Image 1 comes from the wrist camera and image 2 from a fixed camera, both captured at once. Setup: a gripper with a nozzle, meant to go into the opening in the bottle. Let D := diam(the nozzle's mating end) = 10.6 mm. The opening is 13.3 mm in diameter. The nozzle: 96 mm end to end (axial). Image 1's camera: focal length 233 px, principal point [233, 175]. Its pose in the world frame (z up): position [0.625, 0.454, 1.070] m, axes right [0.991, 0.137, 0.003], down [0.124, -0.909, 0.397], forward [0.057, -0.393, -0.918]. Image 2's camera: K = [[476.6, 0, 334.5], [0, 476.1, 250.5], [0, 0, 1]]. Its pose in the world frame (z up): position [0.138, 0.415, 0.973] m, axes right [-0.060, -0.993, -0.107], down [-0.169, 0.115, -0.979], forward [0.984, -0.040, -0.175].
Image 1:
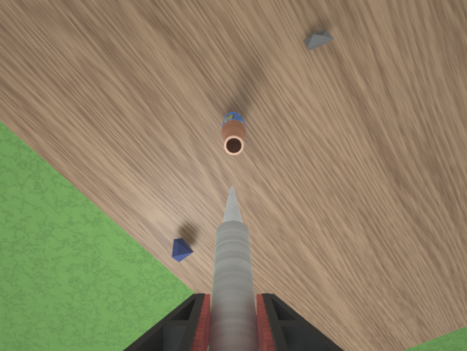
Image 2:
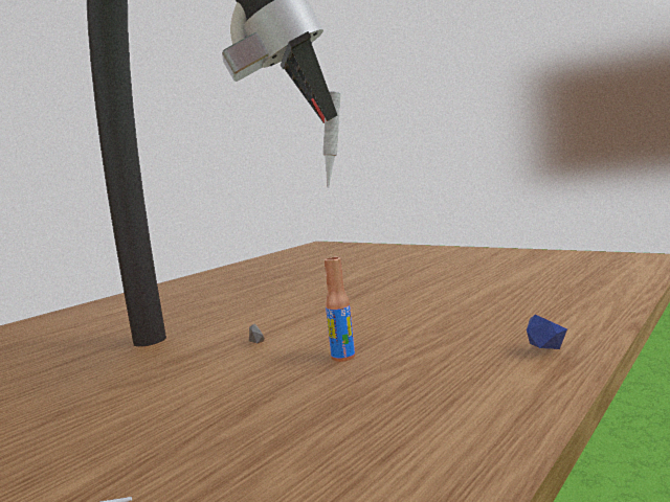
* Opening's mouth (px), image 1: [233, 145]
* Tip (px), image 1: [232, 187]
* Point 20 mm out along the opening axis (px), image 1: [233, 152]
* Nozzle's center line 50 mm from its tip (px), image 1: [232, 263]
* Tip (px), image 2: [328, 188]
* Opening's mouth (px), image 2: [332, 258]
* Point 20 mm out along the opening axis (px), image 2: [330, 240]
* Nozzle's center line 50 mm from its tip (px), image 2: [330, 138]
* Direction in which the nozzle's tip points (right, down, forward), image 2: [-0.06, 0.99, 0.14]
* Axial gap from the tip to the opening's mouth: 7.42 cm
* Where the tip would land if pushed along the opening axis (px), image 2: [335, 258]
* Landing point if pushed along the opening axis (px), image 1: [232, 149]

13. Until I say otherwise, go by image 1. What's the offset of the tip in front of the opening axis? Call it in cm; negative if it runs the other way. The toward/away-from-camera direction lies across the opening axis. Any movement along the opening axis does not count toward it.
-0.33

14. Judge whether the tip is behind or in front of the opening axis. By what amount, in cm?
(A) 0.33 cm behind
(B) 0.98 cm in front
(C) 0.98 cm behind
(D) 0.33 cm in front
A

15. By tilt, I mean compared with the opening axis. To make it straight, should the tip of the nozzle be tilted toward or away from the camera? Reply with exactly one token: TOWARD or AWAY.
AWAY

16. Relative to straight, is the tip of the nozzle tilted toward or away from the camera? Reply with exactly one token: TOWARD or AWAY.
TOWARD

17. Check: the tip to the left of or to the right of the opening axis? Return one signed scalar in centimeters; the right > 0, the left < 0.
-0.14

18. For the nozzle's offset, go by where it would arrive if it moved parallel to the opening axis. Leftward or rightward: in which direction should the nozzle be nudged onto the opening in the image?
Rightward
